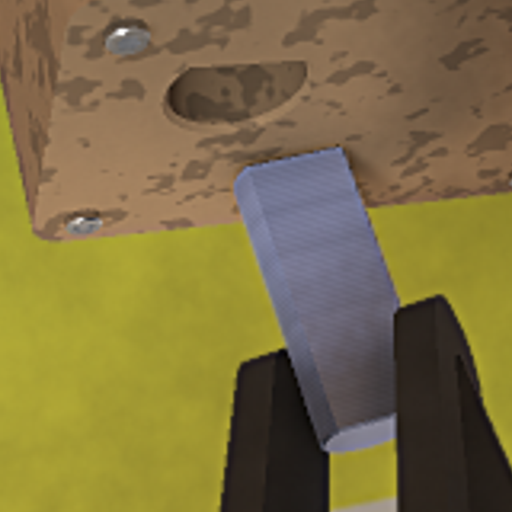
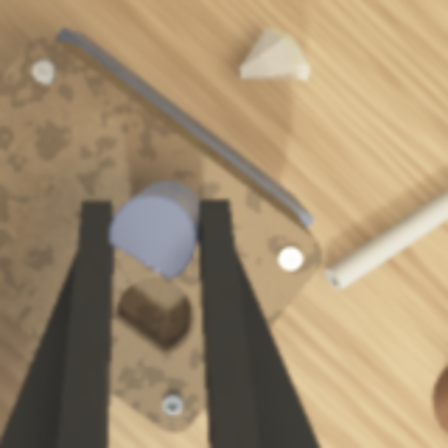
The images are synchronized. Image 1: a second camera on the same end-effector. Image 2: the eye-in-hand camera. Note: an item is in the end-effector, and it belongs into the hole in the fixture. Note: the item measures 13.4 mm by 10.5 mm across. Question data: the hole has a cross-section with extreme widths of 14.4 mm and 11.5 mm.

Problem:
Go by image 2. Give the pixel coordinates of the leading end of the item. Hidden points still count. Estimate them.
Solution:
(167, 217)
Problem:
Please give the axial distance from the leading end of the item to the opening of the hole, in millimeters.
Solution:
0.6 mm
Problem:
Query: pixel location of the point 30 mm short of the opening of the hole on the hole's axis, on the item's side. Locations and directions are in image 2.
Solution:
(147, 363)
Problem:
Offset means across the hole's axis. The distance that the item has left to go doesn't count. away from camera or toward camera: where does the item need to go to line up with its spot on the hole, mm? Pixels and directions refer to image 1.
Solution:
toward camera, 18.6 mm
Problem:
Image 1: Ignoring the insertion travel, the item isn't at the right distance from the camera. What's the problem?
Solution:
It's too far from the camera.
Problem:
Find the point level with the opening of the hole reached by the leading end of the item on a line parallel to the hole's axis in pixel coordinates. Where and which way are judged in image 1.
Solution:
(287, 165)
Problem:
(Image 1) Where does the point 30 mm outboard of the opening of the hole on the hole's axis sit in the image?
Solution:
(313, 367)
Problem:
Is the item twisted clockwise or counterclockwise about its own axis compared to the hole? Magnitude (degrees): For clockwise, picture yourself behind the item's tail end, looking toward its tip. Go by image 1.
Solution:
Counterclockwise, 6 deg
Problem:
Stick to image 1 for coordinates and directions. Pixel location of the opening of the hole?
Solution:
(239, 91)
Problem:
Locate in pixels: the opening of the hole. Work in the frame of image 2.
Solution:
(154, 315)
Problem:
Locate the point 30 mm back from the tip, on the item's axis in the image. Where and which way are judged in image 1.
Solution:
(375, 414)
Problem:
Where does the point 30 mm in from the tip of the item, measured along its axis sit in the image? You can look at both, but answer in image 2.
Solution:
(152, 238)
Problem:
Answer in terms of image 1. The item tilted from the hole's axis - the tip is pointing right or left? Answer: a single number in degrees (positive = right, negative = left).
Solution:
-4
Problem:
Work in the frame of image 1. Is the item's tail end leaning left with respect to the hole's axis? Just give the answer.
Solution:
No
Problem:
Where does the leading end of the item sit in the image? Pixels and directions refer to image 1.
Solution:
(288, 170)
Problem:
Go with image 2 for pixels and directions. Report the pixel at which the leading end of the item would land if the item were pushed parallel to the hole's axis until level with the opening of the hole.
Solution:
(167, 217)
